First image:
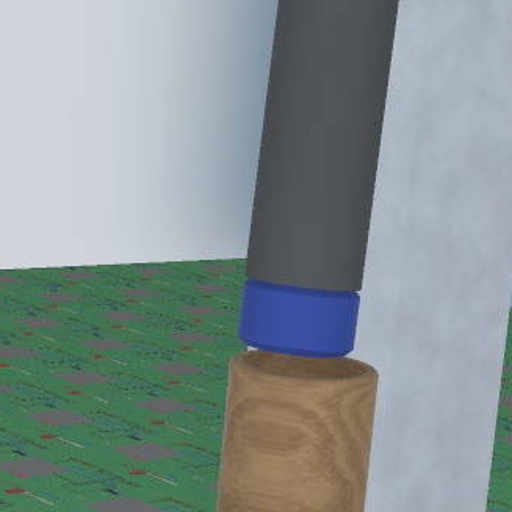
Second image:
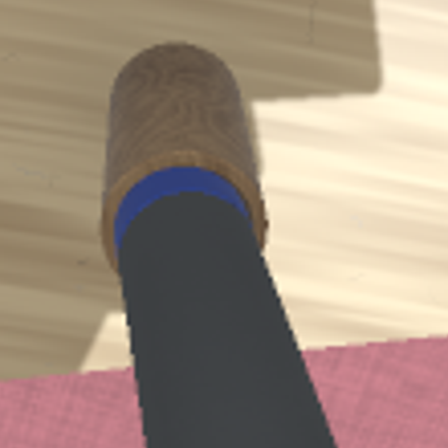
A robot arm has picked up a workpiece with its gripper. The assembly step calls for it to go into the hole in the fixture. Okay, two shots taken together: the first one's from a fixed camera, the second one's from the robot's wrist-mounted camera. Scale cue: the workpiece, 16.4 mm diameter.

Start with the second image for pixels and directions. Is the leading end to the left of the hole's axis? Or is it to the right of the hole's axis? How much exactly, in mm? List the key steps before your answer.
Leading end at (180, 226), hole at (184, 231)
Gap along the axis ≈ 2.0 mm
Pushed straight in, it lands at (179, 219)
Its miss has a component of 3.9 px to the left
Scale that way ≈ 8.1 px/mm
Offset = 3.9 / 8.1 = 0.5 mm
So: 0.5 mm left

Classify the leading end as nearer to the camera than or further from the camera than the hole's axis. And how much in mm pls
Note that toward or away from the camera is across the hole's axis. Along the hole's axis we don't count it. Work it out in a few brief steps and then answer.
The second image: leading end at (180, 226), hole at (184, 231)
The first image: leading end at (294, 348), hole at (304, 364)
Let g be the gap along the axis, d the offset away from the second image's camera, and s the offset to the right in the second image
s ≈ -0.5 mm
In the second image it looks -0.6 mm out along the axis: 0.39 g + 0.92 d = -0.6
In the first image it looks 2.0 mm out along the axis: 0.98 g - 0.08 d + 0.19 s = 2.0
Solving: g = 2.0 mm, d = -1.5 mm
So: 1.5 mm nearer

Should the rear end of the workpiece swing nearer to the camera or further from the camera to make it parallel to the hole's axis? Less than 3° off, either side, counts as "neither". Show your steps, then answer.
If it were straight, the workpiece would be seen about 23° from end-on
It's seen about 23° from end-on
Its rear end leans 23 - 23 = 0°
So: neither

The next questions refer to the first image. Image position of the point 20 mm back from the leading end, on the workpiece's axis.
(312, 206)

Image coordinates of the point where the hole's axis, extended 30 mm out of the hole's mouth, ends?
(325, 150)

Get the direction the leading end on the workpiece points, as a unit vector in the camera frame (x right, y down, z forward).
[-0.12, 0.99, 0.10]

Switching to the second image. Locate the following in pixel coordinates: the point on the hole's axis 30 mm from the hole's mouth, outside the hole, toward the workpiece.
(192, 344)

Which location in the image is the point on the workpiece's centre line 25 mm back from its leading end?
(204, 316)

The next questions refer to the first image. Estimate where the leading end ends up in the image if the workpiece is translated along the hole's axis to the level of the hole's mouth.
(293, 363)

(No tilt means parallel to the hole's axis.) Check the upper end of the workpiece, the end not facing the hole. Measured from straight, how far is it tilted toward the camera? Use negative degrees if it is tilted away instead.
-4°

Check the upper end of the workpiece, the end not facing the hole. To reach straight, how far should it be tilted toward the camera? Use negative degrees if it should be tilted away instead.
4°
